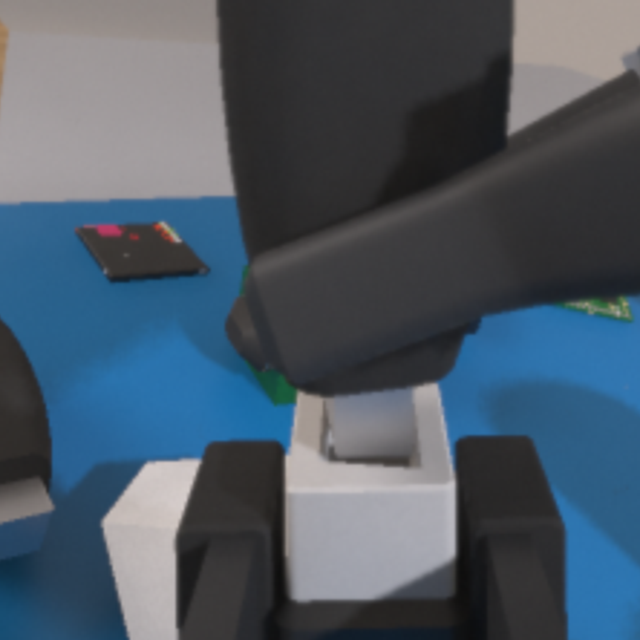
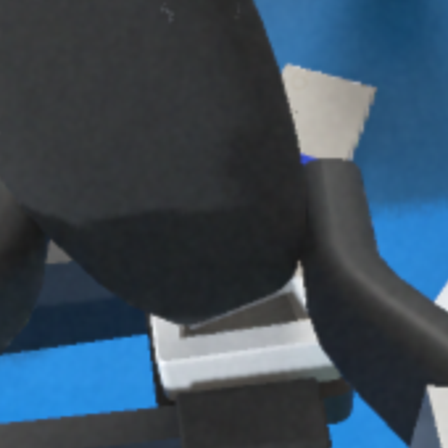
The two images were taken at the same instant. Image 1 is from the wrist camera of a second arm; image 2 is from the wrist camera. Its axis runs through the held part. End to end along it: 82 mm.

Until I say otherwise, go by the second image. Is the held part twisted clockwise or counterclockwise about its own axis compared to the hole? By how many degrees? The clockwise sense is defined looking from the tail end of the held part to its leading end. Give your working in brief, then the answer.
Across its leading end, its midline runs from (186, 304) to (282, 266)
Matched to the hole, that would run from (185, 297) to (284, 273)
So it's rolled about 9° counterclockwise
=> Counterclockwise, 9°
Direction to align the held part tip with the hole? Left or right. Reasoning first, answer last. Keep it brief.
Leading end at (234, 285), hole at (240, 292)
Gap along the axis ≈ 1.2 mm
Pushed straight in, it lands at (234, 290)
Its miss has a component of 5.7 px left
Scale that way ≈ 7.99 px/mm
Offset = 5.7 / 7.99 = 0.7 mm
=> Right
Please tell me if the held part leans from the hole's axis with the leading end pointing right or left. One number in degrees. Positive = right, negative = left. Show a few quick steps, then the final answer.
Leading end at (234, 285)
50 mm back along its center line: (101, 37)
If it were straight, that would be at (202, 14)
The difference has a component of 103.6 px left
At about 11.01 px/mm, that's 103.6 / 11.01 = 9.4 mm
Its tail end leans asin(9.4 / 50) = 11° that way, so its leading end points right
=> 11
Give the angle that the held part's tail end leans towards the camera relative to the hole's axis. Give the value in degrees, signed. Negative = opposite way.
0
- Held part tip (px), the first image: (364, 419)
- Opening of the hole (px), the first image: (369, 427)
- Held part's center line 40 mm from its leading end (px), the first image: (357, 69)
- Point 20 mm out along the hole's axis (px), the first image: (366, 247)
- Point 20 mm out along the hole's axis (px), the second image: (231, 206)
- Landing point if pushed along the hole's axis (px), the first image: (364, 430)
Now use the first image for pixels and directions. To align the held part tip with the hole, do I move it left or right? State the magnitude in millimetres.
Right, 0.5 mm
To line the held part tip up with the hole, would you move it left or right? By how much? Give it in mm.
Right, 0.5 mm
